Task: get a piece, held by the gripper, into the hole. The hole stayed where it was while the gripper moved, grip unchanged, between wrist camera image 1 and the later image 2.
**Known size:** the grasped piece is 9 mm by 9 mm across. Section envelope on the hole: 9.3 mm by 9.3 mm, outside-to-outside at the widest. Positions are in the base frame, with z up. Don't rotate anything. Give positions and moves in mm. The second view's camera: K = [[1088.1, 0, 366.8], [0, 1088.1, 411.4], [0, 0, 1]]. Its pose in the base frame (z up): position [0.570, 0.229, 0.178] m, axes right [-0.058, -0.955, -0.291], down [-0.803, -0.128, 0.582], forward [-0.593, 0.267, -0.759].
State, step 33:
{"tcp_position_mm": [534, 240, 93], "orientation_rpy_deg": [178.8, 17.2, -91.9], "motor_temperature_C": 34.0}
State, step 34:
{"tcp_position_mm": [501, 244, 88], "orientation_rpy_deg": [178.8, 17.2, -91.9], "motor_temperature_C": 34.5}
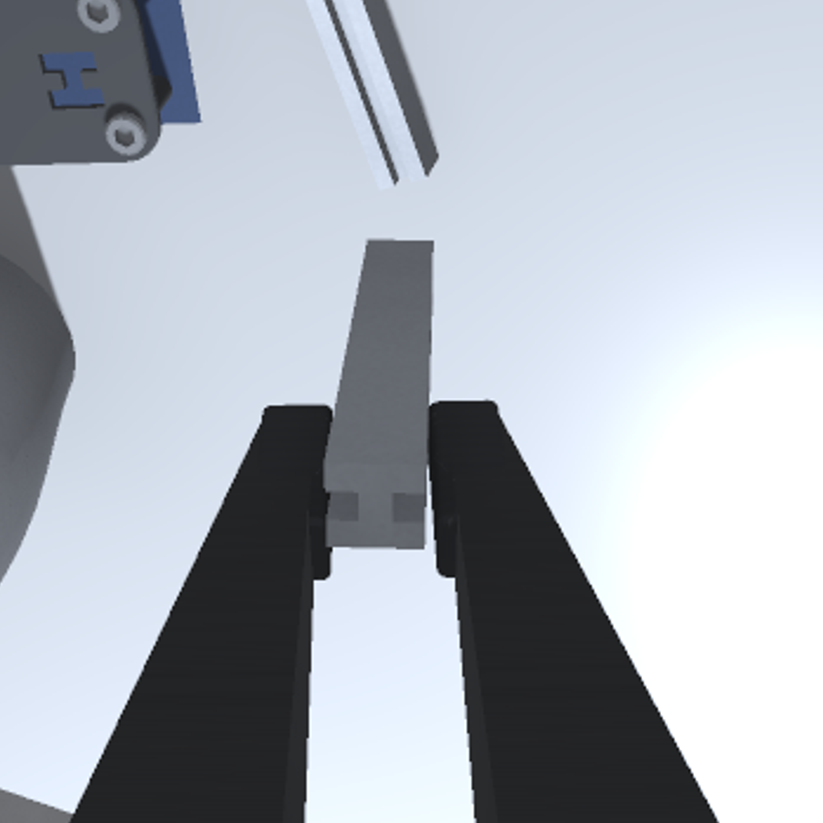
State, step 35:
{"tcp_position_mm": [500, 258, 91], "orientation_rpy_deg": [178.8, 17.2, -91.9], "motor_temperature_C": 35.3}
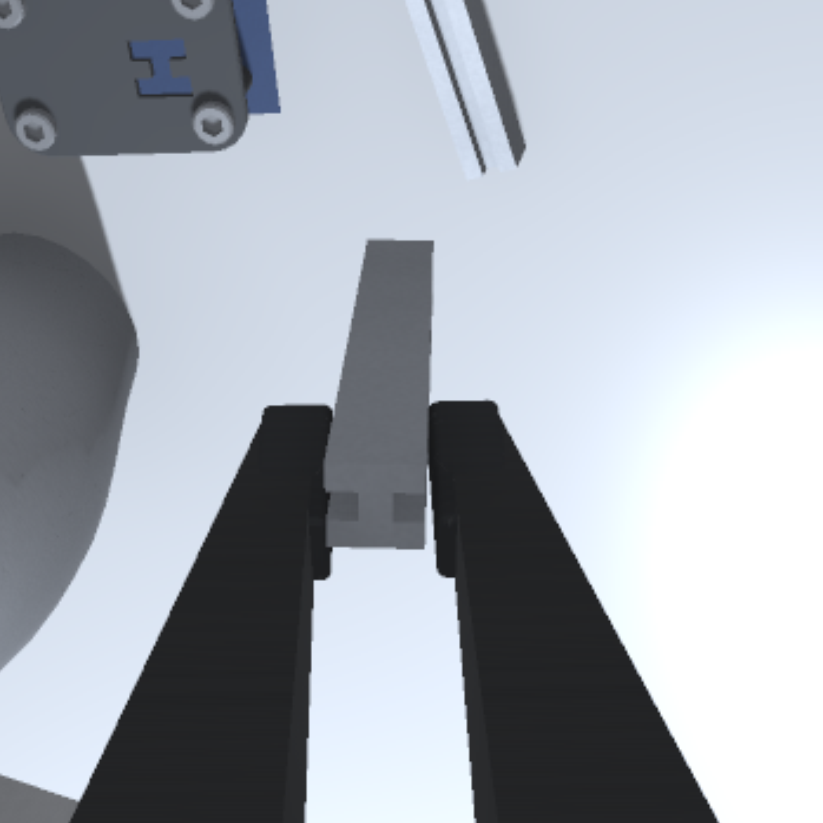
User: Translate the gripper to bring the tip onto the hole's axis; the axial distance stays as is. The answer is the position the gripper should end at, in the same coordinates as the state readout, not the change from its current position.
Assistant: [516, 298, 99]

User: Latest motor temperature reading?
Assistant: 35.3 C

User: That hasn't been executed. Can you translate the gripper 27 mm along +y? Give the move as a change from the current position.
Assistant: [0, 27, 0]
